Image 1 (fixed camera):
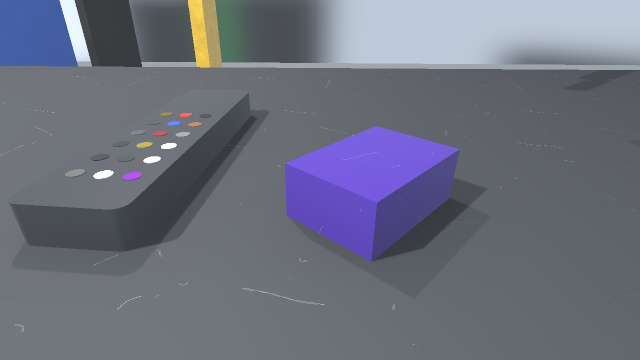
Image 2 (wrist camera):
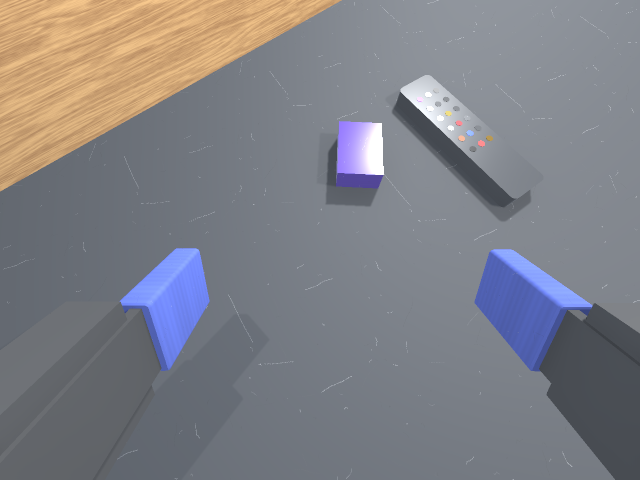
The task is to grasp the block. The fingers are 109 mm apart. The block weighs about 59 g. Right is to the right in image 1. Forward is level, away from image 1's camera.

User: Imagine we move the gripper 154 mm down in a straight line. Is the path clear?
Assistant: No.
